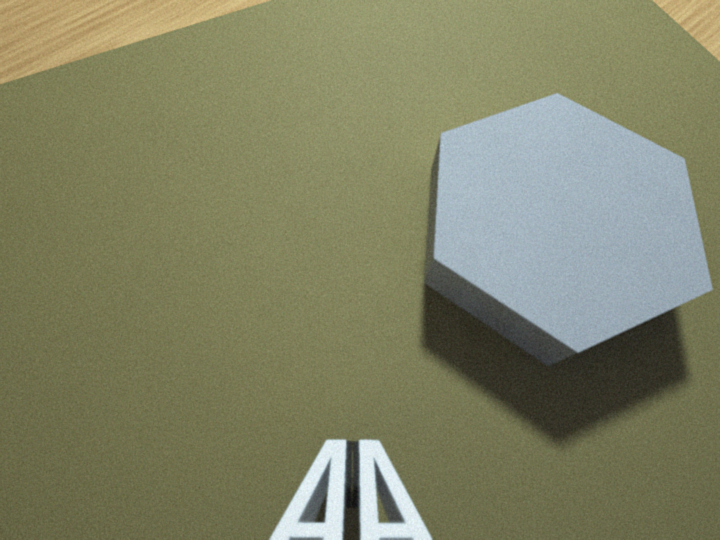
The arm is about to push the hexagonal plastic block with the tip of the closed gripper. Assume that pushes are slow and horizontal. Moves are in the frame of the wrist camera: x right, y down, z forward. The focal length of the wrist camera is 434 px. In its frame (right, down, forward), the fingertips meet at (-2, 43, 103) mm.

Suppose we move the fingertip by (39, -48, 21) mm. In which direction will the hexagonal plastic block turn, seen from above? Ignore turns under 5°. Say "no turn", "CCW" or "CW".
CW

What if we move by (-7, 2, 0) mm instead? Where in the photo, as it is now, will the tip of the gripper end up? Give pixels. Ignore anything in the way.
(322, 459)
